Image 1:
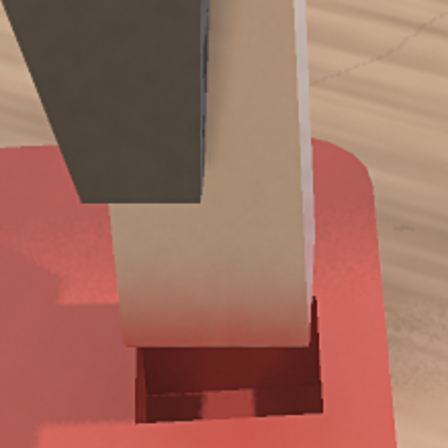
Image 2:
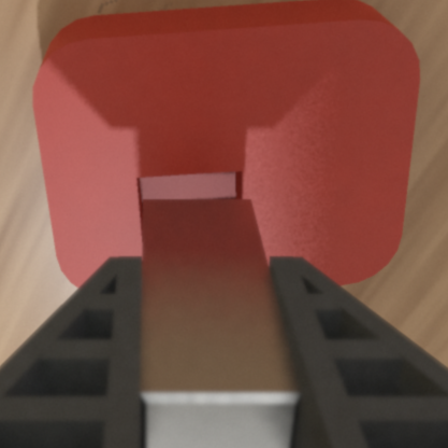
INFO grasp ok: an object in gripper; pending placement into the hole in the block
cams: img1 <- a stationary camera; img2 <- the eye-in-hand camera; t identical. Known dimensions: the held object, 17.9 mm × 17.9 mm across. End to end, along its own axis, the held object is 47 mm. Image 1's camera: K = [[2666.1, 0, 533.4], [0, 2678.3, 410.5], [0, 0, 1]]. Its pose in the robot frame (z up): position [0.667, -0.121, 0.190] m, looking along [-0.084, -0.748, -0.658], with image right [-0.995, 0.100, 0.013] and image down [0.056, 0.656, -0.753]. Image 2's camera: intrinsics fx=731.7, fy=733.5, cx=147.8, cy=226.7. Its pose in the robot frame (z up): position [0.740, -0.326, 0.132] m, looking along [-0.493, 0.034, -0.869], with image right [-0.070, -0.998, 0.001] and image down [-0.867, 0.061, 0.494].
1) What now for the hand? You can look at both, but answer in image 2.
Turn the object 4° counterclockwise, as seen from its back end. Then slide it straight in.
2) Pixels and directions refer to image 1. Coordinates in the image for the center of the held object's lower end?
[222, 294]
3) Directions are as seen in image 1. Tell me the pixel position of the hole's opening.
[228, 358]
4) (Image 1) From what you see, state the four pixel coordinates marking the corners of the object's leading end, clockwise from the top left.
[146, 244], [307, 243], [301, 346], [133, 347]
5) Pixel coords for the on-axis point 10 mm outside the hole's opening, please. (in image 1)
[221, 280]
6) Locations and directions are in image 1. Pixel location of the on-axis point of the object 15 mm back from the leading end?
[213, 171]
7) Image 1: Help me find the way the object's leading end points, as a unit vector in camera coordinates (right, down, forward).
[-0.02, 0.75, 0.66]
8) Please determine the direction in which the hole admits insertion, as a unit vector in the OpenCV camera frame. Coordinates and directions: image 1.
[-0.01, 0.75, 0.66]
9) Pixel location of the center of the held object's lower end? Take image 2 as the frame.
[195, 243]
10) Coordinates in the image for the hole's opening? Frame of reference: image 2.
[191, 220]
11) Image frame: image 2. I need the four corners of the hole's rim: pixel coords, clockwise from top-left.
[136, 177], [242, 171], [242, 260], [144, 266]
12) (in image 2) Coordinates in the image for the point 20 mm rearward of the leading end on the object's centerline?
[202, 313]
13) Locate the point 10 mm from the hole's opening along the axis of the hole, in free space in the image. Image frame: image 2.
[194, 249]
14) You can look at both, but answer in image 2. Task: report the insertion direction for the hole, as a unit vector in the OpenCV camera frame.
[0.00, -0.49, 0.87]
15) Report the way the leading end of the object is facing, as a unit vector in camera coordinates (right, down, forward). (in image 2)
[0.00, -0.50, 0.87]
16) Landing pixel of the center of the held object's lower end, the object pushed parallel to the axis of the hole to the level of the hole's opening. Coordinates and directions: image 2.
[192, 220]
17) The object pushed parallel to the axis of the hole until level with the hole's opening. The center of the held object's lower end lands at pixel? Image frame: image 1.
[227, 356]
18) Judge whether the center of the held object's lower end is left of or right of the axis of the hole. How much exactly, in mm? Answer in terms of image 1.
0.1 mm left
